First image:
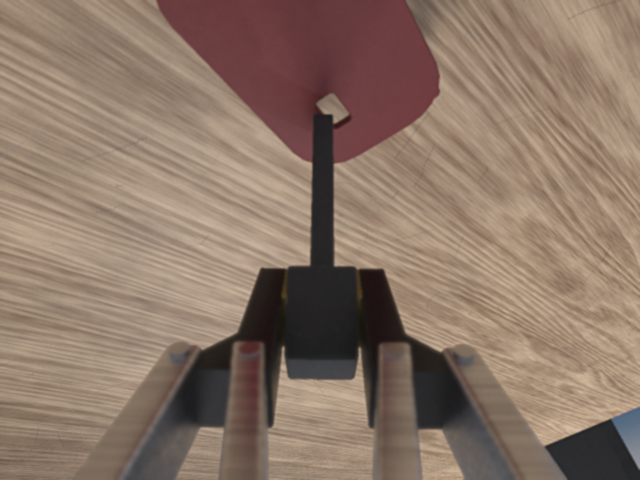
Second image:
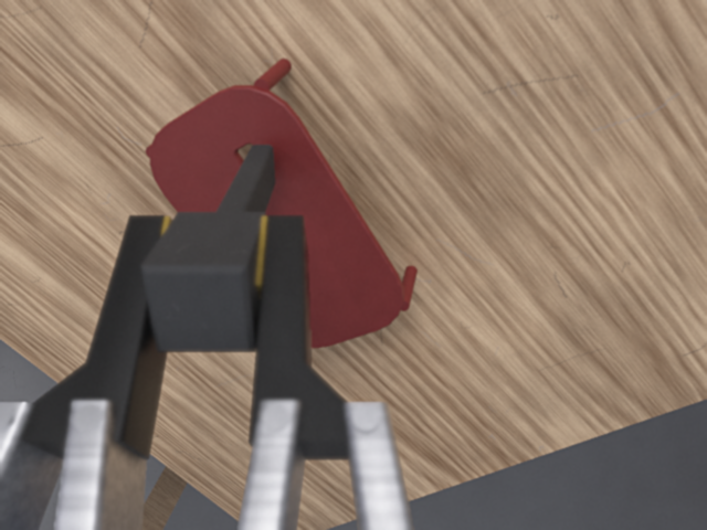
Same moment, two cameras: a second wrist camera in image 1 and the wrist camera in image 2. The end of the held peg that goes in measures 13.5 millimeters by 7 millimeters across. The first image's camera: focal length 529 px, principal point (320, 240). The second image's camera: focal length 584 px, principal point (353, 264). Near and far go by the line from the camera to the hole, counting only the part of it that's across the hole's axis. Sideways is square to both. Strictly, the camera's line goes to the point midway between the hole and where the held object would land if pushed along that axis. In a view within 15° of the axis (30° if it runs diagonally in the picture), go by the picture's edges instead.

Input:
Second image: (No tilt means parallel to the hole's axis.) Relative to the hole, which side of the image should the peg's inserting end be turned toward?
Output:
Right
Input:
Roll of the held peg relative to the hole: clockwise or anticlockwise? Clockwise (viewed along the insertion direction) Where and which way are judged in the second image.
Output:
Clockwise
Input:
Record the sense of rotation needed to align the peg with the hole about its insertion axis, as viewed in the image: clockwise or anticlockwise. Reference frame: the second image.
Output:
anticlockwise
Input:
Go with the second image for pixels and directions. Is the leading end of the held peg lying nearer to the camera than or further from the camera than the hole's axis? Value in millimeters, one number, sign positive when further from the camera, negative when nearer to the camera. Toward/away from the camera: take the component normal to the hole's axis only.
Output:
-5.0
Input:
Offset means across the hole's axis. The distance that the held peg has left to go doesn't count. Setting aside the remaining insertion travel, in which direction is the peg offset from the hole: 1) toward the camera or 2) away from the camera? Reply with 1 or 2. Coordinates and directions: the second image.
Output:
1
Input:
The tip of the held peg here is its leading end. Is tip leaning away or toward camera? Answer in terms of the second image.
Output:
away
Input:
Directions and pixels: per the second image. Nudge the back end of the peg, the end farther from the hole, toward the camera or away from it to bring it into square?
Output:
Away from it
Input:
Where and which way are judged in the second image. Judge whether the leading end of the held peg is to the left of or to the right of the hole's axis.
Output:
Right
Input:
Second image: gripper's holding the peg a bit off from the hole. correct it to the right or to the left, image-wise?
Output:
to the left
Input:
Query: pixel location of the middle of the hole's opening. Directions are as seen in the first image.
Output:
(334, 111)
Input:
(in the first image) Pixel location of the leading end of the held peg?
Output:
(323, 125)
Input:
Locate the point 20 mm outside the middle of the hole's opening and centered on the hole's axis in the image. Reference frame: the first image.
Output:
(347, 149)
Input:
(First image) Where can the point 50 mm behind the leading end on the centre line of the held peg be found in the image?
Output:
(322, 247)
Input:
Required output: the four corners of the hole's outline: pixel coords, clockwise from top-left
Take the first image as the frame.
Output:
(314, 105), (333, 93), (352, 118), (334, 129)
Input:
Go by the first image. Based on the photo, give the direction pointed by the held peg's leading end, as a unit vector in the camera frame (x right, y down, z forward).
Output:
[0.01, -0.85, 0.52]
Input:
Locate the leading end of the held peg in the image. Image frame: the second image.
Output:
(263, 164)
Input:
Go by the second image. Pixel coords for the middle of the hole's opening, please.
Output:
(254, 166)
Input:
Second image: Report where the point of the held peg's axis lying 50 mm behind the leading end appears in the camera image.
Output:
(235, 229)
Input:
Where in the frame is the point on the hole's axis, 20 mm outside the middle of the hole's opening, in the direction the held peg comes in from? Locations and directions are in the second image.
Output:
(231, 194)
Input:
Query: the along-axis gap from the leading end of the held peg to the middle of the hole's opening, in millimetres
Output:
3.6 mm
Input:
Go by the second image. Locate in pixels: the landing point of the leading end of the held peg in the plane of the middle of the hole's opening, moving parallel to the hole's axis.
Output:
(267, 160)
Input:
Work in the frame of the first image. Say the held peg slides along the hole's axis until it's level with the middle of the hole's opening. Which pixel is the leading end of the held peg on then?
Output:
(321, 119)
